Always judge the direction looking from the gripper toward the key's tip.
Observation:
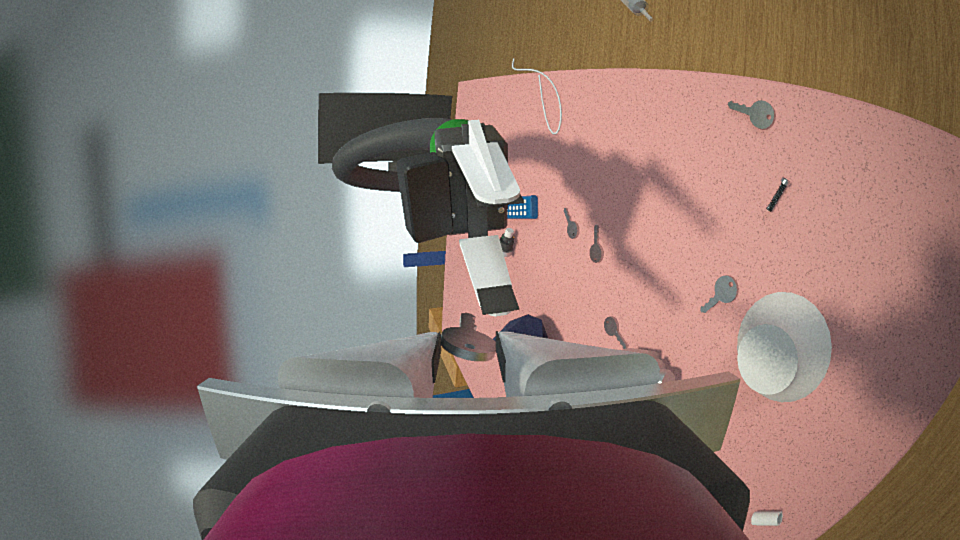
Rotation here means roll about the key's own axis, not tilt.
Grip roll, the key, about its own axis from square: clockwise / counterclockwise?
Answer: clockwise
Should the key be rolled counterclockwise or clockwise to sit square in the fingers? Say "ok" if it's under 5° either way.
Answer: counterclockwise
